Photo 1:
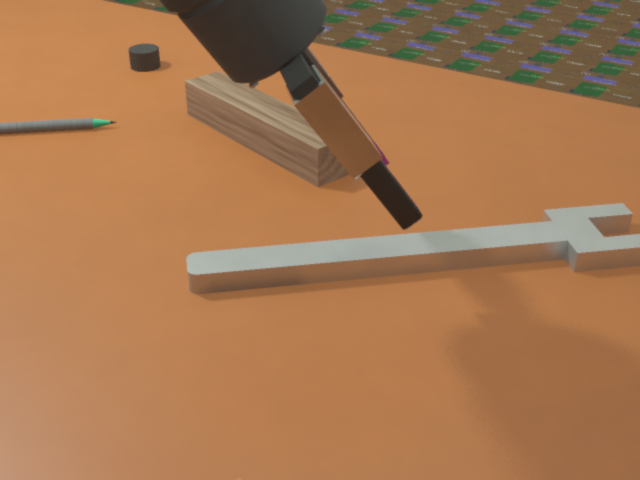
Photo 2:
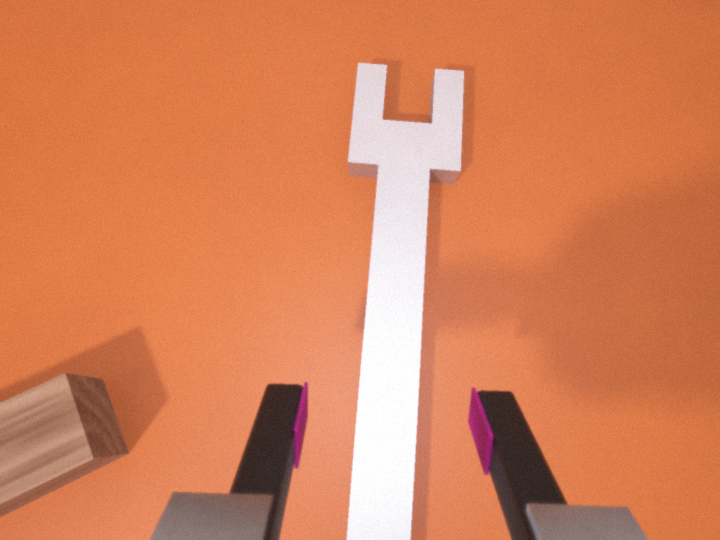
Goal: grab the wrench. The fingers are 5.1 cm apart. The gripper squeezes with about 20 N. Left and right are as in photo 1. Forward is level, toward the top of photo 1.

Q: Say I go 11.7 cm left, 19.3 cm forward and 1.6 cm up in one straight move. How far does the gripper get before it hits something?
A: All the way
